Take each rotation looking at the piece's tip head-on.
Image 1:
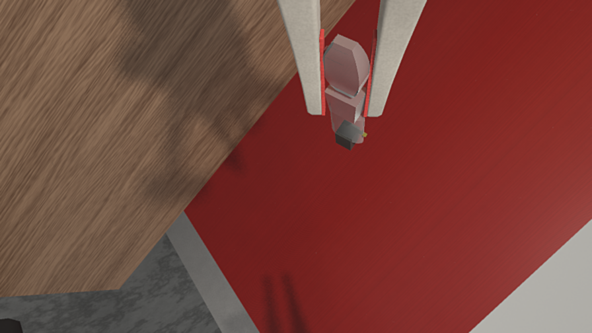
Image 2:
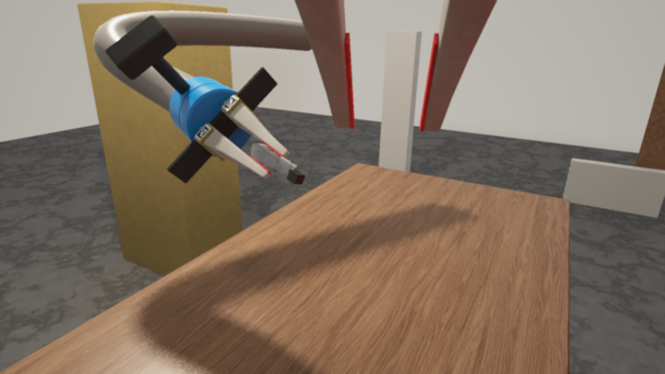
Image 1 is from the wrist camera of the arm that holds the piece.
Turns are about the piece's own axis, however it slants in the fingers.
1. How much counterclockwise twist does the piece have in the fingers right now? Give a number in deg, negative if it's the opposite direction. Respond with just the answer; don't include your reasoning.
29

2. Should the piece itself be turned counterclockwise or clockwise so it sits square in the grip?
Clockwise
